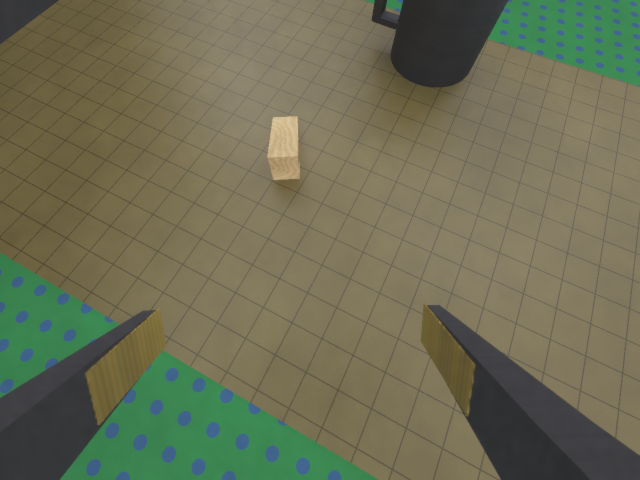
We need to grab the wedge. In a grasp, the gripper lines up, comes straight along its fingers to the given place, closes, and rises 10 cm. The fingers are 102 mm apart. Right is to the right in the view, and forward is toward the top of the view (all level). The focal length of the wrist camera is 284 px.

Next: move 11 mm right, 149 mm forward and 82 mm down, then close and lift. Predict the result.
It's held firmly, and lifts cleanly.

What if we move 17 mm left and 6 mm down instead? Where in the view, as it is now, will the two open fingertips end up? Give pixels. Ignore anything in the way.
[128, 328] and [375, 323]

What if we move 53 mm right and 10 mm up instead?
[297, 325] and [576, 320]

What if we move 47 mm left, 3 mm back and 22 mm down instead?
[85, 336] and [305, 332]

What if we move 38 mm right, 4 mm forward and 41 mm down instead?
[276, 326] and [466, 322]
